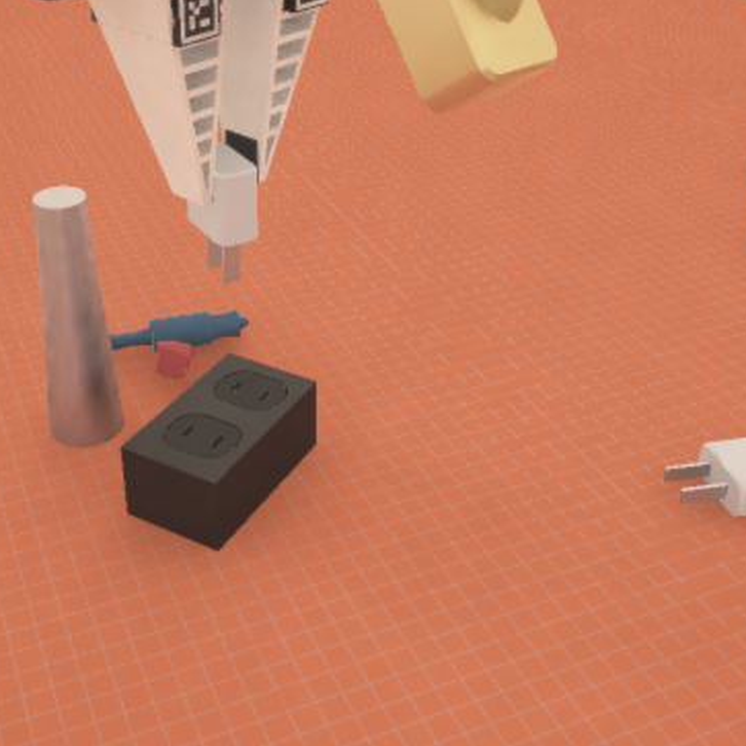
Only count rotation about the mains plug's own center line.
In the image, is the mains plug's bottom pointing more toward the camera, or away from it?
Away
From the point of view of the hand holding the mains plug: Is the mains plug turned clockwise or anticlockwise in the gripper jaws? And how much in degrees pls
18° clockwise
